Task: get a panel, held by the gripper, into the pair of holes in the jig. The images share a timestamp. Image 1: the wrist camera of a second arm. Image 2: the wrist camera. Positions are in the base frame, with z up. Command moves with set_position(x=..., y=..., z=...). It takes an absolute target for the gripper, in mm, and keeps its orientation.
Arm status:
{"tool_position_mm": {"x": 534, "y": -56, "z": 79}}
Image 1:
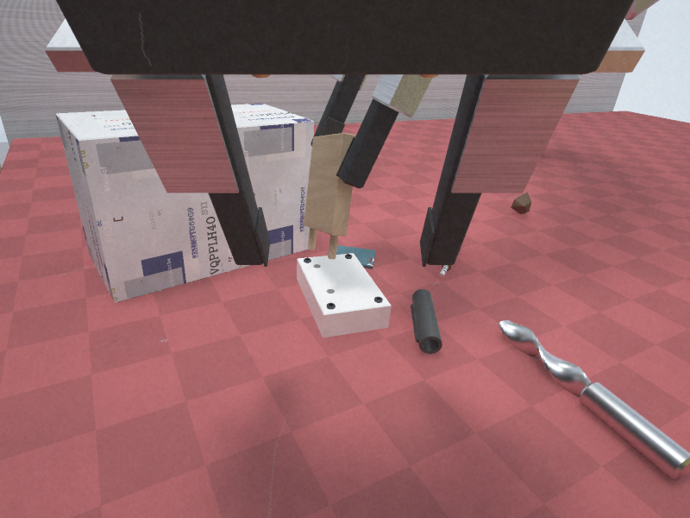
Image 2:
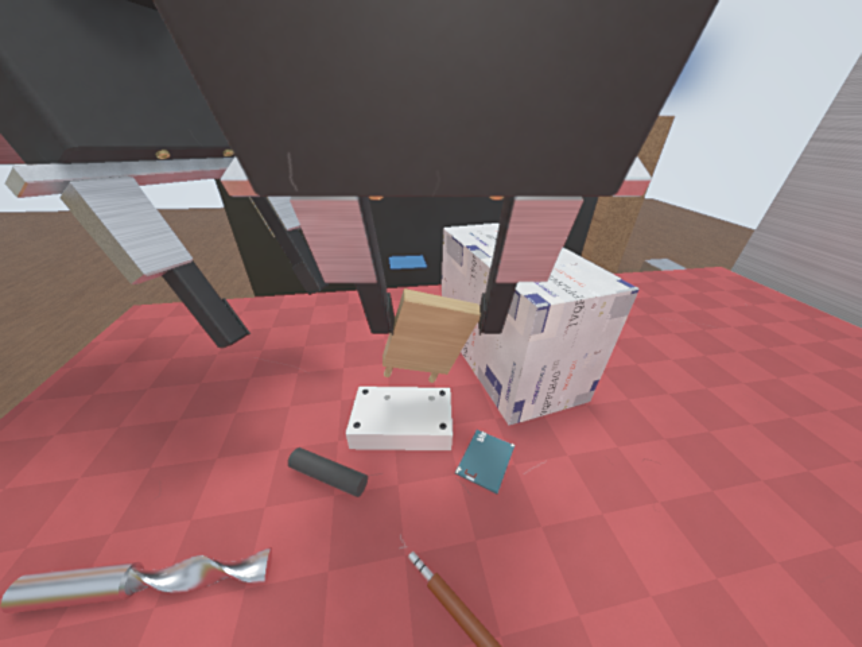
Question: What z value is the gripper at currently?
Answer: 79
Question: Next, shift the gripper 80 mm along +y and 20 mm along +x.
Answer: set_position(x=554, y=24, z=79)
